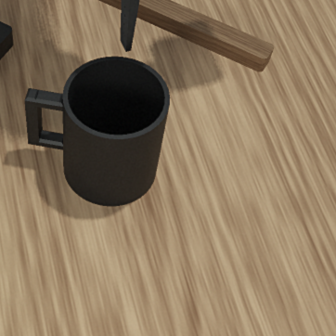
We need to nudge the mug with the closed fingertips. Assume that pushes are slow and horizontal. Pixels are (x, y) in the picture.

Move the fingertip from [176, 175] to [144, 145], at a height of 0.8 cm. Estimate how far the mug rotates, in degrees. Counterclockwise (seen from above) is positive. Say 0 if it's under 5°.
25
